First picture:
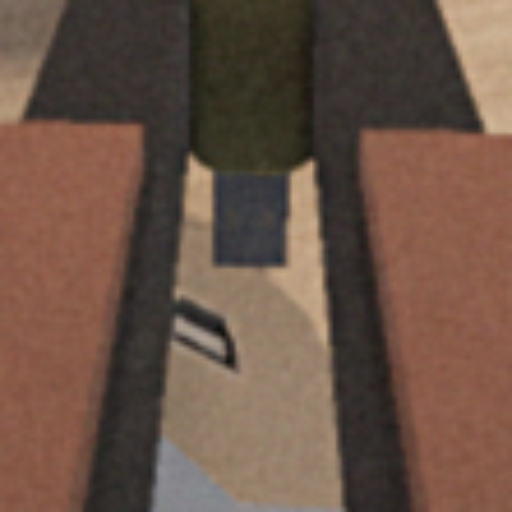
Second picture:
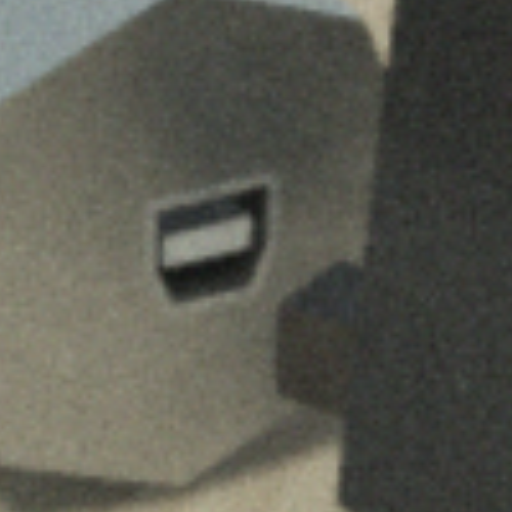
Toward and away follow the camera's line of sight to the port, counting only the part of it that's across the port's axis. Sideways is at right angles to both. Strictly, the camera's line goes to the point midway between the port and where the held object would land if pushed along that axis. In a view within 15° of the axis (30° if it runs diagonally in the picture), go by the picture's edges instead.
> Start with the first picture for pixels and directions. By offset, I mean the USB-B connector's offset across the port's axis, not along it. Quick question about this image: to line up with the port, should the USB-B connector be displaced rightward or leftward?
It should be displaced rightward.

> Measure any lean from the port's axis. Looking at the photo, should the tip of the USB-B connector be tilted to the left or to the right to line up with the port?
To the left.

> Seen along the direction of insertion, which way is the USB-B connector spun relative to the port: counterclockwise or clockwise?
It's spun clockwise.

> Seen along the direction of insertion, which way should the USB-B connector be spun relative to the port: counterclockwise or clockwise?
It should be spun counterclockwise.

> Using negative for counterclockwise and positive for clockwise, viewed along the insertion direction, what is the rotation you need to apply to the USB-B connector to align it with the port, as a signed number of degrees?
-7°
